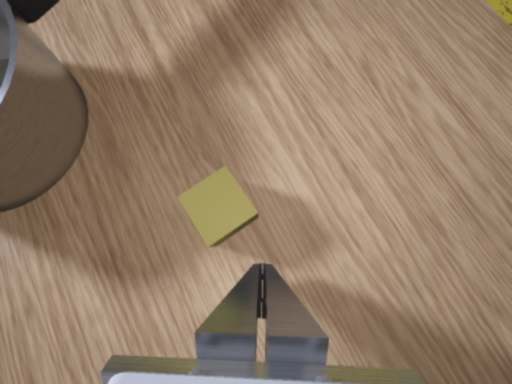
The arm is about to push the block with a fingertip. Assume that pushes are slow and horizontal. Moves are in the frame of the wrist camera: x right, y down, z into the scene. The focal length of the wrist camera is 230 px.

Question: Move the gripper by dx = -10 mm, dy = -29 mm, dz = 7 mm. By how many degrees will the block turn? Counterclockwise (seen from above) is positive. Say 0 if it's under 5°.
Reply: 15

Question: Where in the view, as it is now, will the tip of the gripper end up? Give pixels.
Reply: (244, 216)

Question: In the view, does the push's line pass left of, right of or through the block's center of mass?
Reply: Right of it

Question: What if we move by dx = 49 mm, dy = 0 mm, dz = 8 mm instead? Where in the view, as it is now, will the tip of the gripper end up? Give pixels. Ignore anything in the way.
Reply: (346, 266)

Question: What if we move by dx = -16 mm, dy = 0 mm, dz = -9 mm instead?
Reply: (231, 276)
